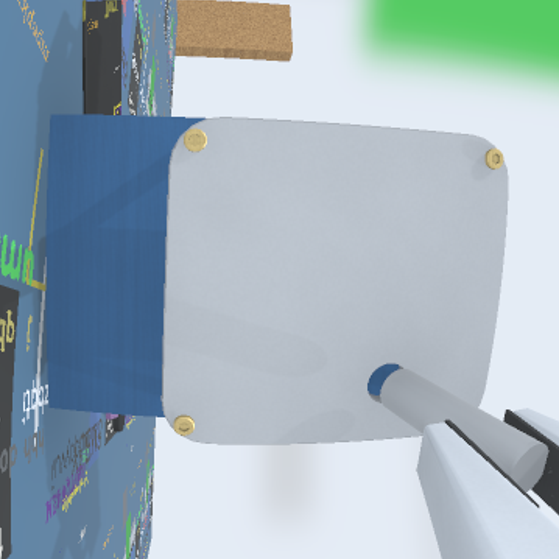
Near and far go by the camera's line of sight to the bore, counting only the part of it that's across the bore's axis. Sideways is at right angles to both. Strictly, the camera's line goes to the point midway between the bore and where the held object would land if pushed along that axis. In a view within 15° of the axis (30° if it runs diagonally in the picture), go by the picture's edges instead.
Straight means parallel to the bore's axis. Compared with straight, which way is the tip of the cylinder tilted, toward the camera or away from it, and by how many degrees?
Toward the camera, 9°
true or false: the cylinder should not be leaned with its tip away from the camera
false
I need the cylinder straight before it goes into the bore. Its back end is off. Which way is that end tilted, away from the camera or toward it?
Away from the camera.
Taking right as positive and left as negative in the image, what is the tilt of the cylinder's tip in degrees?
-9°
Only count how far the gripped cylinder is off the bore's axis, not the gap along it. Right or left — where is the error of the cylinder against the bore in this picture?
Right
